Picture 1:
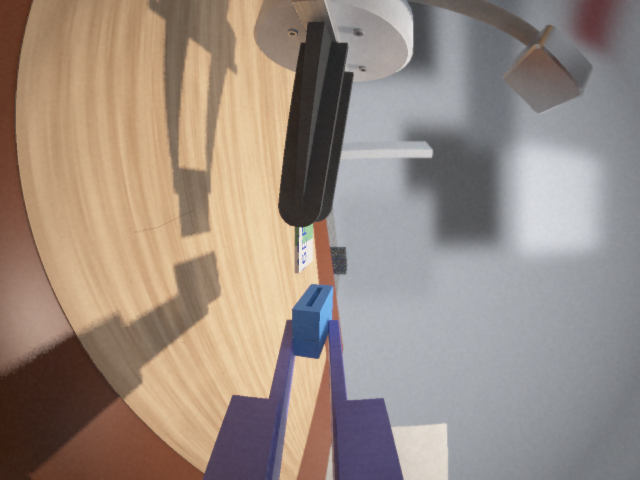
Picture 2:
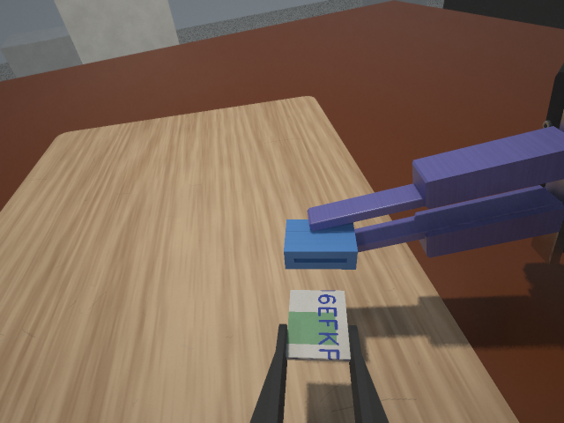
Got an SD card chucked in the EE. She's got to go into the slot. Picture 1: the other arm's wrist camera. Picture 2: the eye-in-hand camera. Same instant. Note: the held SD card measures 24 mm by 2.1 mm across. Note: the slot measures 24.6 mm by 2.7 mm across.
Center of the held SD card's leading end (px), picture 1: [304, 266]
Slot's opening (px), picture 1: [314, 296]
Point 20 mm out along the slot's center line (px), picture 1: [315, 254]
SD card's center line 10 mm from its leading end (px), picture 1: [304, 245]
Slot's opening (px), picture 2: [320, 260]
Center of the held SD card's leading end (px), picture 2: [317, 291]
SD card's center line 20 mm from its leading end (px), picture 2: [317, 331]
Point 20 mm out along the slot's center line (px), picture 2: [321, 294]
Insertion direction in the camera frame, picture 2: [0.07, -0.61, 0.79]
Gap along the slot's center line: 13.6 mm
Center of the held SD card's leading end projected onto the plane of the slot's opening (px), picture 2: [316, 268]
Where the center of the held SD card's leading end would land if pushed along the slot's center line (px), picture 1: [304, 293]
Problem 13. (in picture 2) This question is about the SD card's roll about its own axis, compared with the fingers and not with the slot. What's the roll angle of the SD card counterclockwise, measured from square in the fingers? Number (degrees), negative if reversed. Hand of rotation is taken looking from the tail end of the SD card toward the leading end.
0.0
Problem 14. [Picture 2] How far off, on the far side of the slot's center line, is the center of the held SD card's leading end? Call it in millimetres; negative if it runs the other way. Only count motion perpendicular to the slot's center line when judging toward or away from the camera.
5.6
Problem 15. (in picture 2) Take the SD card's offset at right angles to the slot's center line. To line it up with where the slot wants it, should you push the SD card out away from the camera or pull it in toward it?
Pull in
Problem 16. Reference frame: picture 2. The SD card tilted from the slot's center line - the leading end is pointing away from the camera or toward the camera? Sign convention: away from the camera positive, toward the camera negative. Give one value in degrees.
0.1
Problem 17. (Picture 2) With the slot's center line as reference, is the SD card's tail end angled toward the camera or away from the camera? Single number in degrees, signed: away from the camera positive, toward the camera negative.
-0.1
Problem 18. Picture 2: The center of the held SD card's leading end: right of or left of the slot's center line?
Left
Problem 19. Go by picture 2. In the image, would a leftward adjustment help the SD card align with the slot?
No
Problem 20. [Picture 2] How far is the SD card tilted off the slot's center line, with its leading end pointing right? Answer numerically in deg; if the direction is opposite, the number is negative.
0.4
